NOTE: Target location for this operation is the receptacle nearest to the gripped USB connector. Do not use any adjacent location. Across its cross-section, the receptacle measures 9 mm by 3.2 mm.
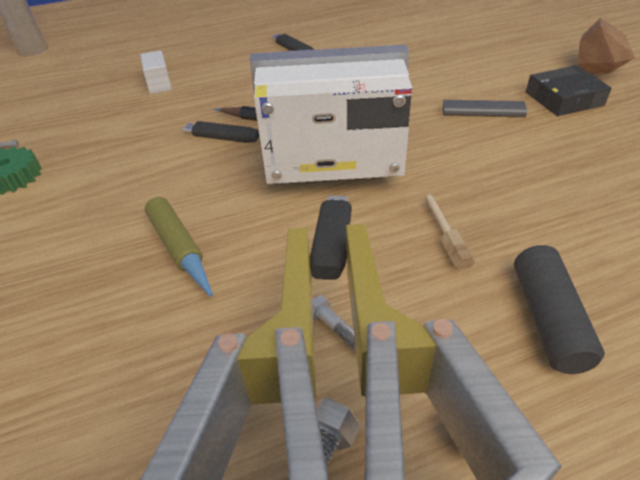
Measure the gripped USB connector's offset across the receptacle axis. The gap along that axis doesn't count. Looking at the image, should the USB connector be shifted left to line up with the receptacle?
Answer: Yes
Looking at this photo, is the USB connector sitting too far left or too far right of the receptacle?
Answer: It's sitting too far right.
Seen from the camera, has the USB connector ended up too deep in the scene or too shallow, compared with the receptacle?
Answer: Too deep
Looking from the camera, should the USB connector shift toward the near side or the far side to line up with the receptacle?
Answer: Near side
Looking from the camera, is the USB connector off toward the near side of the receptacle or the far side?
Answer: Far side
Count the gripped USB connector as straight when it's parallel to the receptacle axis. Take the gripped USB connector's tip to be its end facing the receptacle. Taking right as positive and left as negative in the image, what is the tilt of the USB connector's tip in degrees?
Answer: 7°
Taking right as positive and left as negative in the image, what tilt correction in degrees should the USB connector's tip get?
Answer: -7°
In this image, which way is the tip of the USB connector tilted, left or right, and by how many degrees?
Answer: Right, 7 degrees
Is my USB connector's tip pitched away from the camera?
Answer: Yes.
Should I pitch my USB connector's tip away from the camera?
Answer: No.
